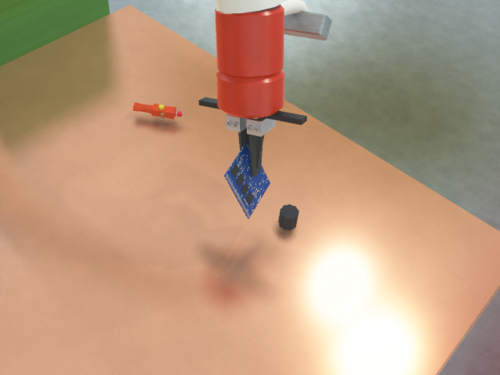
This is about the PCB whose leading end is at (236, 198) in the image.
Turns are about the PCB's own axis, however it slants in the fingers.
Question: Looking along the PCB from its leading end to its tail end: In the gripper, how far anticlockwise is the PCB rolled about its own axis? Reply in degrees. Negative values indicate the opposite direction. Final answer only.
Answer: 11
